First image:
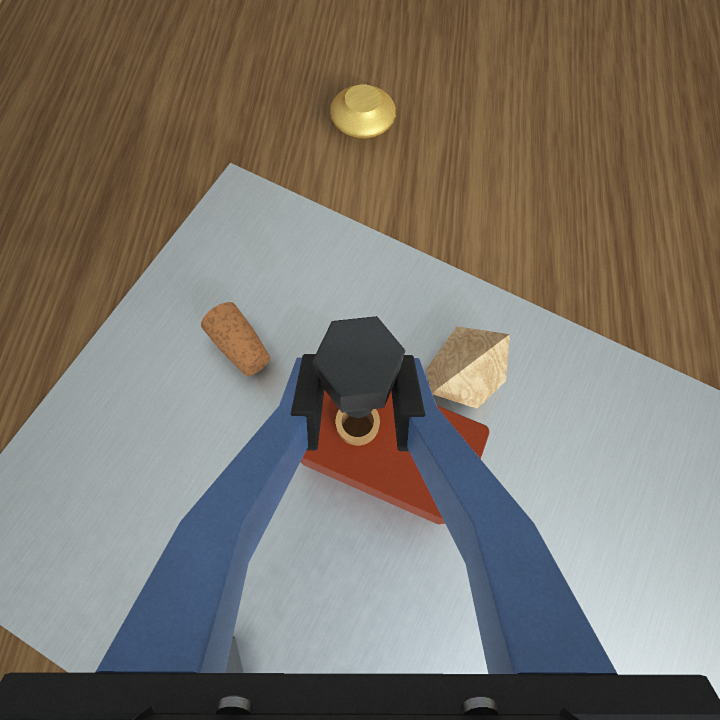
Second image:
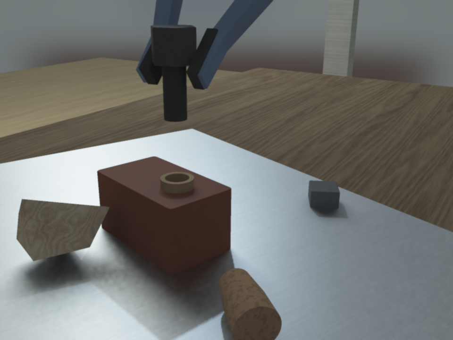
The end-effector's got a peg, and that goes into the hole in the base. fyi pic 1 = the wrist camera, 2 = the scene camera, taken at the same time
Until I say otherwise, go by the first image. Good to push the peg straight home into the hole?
Yes. It's lined up and straight, so push it straight in.
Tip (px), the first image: [358, 400]
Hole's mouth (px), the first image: [357, 421]
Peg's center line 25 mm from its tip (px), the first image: [358, 381]
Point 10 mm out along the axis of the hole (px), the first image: [357, 416]
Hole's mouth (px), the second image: [177, 177]
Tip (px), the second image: [175, 119]
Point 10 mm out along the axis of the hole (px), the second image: [176, 161]
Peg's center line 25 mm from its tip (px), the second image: [174, 74]
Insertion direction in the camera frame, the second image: [-0.01, 0.94, 0.34]
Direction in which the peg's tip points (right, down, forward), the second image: [-0.01, 0.94, 0.34]
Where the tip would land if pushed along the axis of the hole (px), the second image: [177, 177]
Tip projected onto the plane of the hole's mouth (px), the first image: [357, 420]
